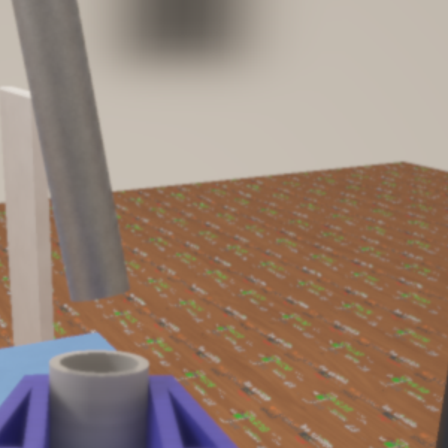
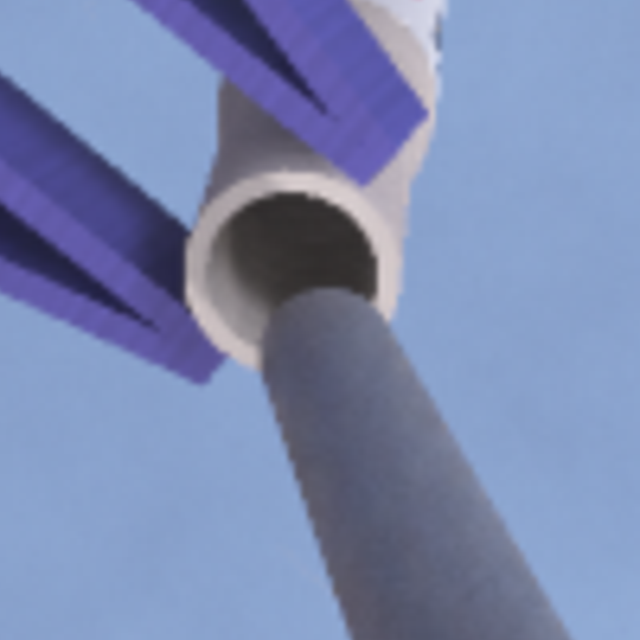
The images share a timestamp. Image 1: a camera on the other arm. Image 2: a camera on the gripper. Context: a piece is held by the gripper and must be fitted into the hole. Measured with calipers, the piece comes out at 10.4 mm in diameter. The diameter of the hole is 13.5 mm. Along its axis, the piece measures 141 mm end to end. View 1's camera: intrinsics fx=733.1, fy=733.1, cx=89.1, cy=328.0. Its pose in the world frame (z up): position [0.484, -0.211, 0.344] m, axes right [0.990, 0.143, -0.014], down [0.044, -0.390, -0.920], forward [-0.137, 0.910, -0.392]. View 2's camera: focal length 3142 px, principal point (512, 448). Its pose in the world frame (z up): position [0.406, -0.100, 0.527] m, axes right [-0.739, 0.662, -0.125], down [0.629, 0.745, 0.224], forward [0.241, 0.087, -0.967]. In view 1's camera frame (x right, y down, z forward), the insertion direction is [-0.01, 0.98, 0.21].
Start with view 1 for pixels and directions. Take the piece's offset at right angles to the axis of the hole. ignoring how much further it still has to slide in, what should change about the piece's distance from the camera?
make it closer

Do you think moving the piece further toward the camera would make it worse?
No

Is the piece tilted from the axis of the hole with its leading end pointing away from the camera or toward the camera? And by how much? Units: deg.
toward, 0.7 degrees

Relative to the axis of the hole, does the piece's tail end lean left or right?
left
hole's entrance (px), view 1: (99, 362)
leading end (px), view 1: (100, 294)
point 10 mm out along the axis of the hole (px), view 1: (100, 304)
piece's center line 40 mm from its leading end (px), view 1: (54, 53)
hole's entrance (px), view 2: (292, 275)
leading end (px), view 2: (327, 355)
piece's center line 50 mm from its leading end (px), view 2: (399, 515)
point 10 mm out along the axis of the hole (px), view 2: (283, 316)
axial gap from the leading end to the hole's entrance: 11.0 mm
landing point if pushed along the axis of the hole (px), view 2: (334, 309)
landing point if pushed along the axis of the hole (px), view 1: (99, 356)
